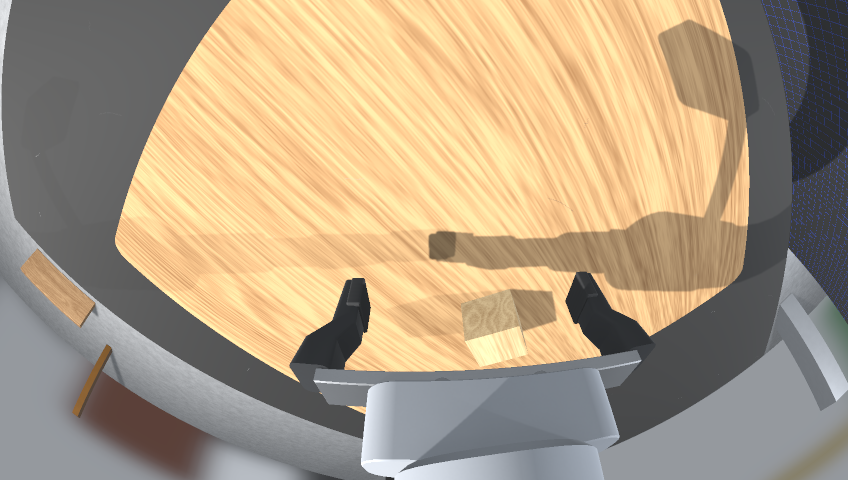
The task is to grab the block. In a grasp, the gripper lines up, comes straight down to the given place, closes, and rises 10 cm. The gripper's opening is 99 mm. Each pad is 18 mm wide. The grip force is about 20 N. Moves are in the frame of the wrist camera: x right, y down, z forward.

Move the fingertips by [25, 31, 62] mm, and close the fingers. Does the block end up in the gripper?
Yes

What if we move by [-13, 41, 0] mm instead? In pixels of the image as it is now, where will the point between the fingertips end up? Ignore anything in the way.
[445, 372]

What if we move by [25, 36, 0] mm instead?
[521, 360]

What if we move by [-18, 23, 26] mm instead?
[432, 325]

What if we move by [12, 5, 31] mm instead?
[485, 291]

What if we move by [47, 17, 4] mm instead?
[559, 320]

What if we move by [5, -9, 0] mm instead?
[483, 272]

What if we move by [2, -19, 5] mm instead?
[477, 251]

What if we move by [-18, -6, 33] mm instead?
[433, 272]
